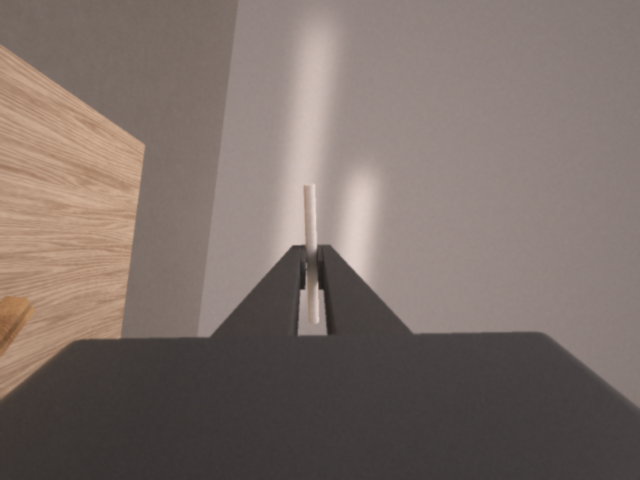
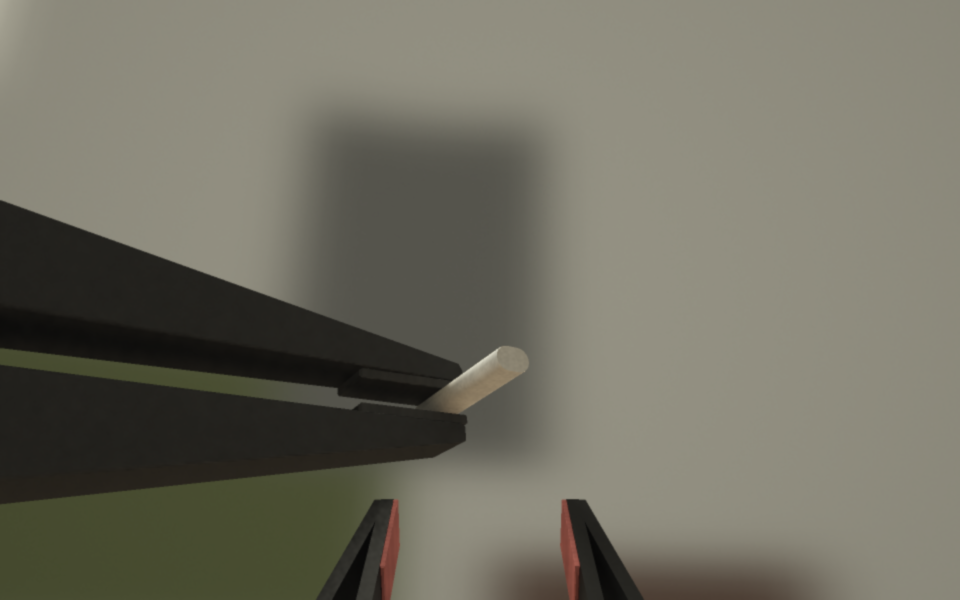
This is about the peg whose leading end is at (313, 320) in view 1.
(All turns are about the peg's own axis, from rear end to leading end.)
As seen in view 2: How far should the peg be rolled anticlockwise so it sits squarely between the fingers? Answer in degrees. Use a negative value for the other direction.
+1.1
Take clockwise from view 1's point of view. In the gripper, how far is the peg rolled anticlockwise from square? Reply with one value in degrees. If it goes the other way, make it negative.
+1.1
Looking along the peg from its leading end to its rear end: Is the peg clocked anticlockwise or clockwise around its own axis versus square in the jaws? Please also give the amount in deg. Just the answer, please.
1.1 degrees clockwise
